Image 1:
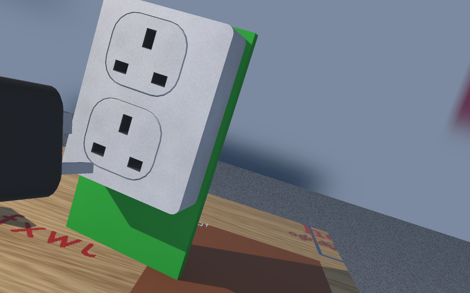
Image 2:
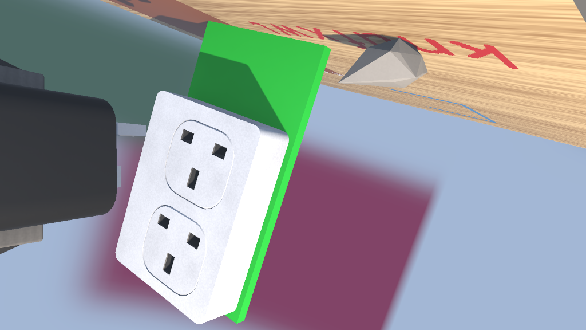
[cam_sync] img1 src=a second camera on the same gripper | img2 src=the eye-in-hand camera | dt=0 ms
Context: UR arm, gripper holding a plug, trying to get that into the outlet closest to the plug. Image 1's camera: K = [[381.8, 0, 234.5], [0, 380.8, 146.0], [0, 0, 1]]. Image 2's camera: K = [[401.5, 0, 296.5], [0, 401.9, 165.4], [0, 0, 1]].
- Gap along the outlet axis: 0.0390 m
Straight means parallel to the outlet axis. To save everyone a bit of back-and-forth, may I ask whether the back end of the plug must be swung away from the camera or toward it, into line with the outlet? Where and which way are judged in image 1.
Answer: Toward
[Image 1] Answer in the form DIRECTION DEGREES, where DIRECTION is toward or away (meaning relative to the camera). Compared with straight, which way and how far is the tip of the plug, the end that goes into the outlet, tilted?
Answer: toward 10
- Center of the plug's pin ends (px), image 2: (118, 156)
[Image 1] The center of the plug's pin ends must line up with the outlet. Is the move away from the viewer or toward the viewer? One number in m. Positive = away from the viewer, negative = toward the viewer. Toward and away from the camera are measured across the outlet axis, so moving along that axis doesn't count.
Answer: 0.0016
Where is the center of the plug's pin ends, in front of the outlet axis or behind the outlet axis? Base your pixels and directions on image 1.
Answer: In front
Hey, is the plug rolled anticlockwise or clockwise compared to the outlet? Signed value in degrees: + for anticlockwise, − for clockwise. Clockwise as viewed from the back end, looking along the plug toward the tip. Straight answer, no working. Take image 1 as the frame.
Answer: 19
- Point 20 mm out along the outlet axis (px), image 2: (161, 160)
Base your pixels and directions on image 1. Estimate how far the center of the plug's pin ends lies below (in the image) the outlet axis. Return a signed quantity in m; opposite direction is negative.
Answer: 0.0005
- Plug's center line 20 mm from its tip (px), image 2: (70, 156)
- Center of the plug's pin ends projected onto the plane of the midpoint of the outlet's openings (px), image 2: (194, 162)
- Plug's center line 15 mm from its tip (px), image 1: (34, 141)
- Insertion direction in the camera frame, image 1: [0.29, -0.05, 0.96]
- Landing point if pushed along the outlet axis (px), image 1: (124, 139)
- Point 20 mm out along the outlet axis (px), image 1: (95, 140)
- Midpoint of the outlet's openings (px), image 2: (197, 163)
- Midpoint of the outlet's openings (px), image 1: (121, 138)
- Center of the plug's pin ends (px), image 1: (69, 142)
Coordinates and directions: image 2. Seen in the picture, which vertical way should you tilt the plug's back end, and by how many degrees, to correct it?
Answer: Up, 3°
